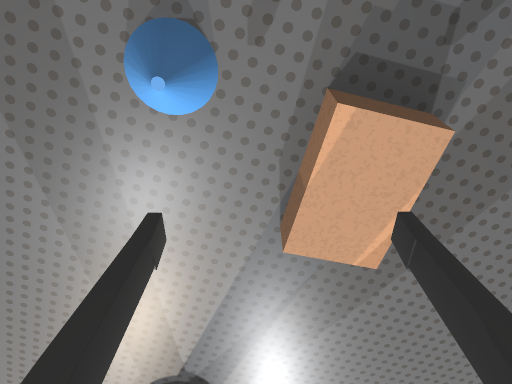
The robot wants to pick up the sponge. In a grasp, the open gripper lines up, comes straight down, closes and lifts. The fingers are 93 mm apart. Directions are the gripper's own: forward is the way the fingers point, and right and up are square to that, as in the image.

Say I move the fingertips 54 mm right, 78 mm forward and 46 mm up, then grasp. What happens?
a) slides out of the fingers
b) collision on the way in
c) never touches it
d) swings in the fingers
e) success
c

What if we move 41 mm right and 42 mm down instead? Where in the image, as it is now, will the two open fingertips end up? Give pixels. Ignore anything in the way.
(264, 298) and (462, 297)

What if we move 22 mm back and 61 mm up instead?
(112, 90) and (471, 89)

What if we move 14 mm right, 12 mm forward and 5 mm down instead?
(202, 219) and (413, 218)

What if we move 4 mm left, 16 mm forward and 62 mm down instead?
(179, 301) and (351, 300)
